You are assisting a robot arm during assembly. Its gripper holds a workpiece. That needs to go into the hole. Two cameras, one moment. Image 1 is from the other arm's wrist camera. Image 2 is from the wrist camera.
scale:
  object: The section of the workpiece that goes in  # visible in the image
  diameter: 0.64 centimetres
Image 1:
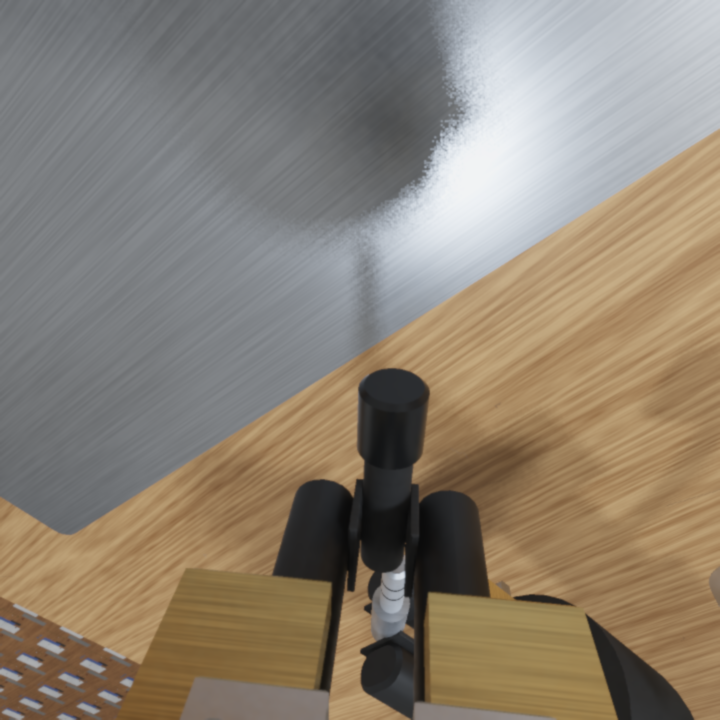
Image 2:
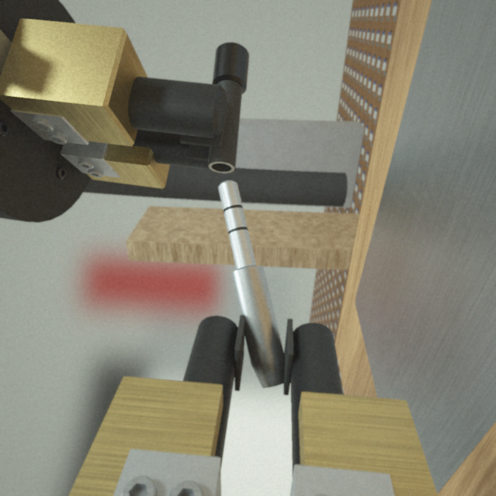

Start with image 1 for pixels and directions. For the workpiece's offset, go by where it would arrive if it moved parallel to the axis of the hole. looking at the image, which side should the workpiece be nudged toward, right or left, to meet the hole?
left
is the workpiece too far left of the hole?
no
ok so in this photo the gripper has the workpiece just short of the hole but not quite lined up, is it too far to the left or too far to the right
too far to the right
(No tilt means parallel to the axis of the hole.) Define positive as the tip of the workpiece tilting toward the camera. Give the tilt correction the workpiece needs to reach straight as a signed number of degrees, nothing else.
-17
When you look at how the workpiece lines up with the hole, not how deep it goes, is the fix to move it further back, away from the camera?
No
